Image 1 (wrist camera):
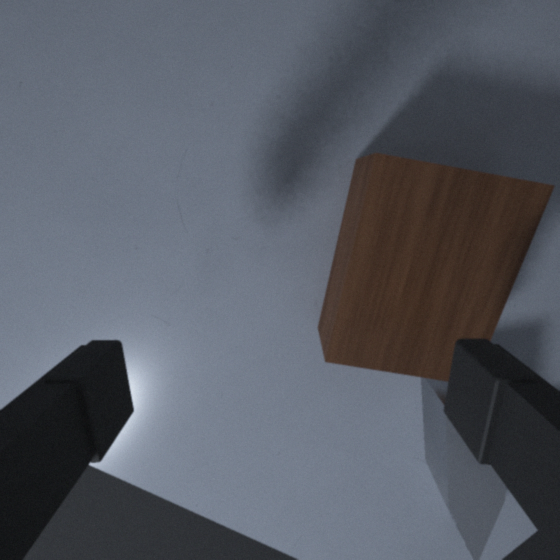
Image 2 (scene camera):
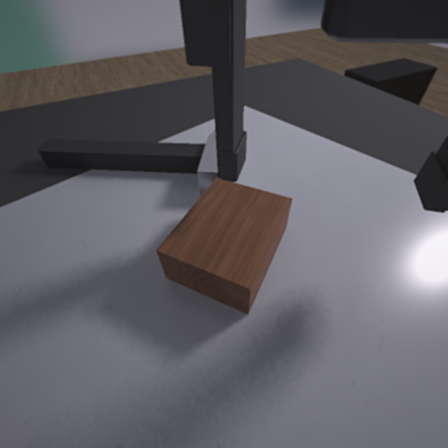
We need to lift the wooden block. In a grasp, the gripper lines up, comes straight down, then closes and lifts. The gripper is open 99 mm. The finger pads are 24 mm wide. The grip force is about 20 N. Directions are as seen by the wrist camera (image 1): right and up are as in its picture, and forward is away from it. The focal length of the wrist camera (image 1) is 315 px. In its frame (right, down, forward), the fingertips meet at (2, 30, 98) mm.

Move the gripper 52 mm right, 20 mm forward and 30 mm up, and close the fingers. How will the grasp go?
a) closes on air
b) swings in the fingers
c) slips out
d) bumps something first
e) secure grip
e

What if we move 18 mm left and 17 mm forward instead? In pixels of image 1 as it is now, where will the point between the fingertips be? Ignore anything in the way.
(235, 362)
